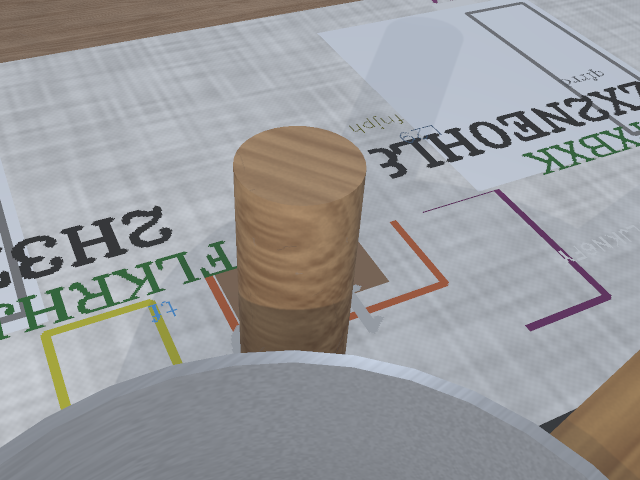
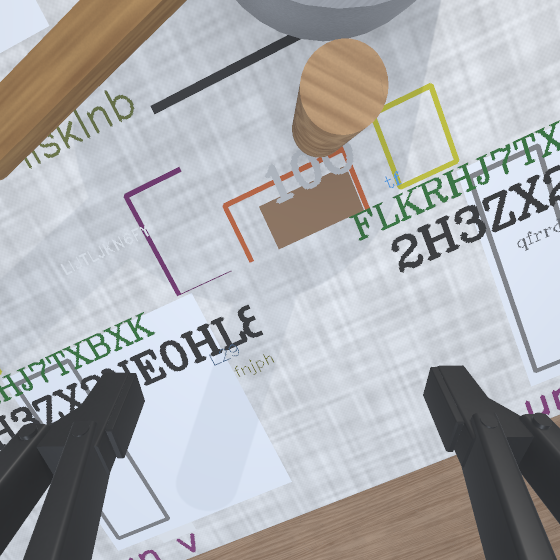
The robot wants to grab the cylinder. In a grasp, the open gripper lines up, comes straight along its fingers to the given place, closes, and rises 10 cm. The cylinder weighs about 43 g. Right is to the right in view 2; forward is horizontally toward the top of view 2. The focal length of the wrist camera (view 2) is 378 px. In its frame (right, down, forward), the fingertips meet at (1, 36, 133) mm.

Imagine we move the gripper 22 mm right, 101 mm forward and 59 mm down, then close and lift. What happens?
It's held firmly, and lifts cleanly.
